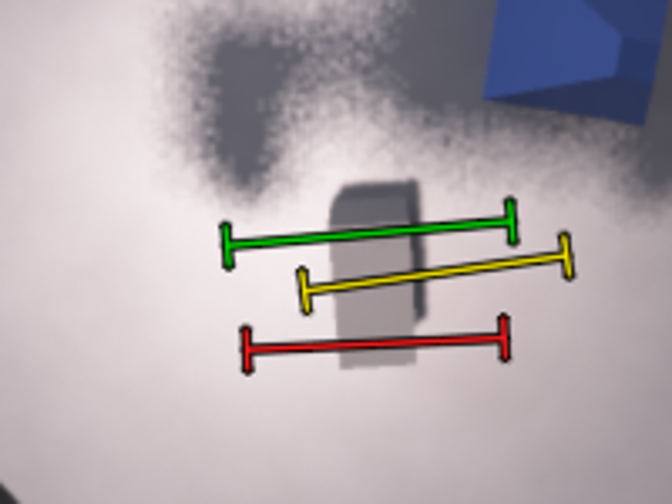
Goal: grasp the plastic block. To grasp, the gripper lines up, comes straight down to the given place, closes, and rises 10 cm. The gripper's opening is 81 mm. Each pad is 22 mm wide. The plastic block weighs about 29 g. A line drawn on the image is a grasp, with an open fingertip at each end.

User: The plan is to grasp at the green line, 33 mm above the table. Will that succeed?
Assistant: No
